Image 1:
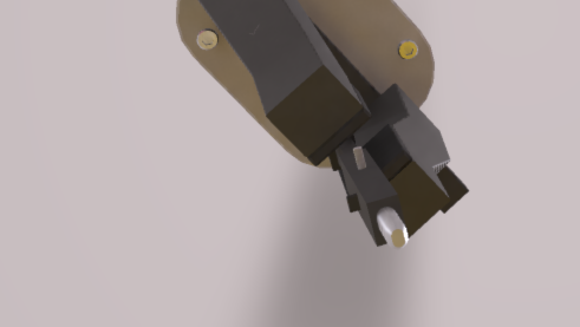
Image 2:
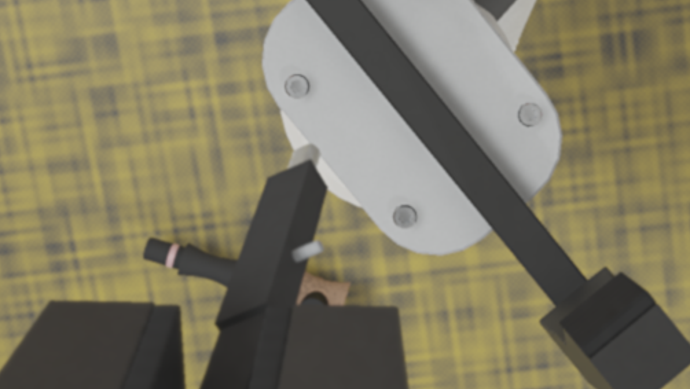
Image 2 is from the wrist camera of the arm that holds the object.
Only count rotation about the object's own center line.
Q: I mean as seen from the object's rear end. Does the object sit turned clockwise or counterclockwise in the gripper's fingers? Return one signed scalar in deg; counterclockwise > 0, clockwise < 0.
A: 28.4

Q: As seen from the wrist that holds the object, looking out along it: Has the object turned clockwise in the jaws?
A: No

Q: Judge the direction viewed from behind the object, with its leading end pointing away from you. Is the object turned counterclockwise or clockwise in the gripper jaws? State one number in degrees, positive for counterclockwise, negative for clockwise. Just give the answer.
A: 28.4
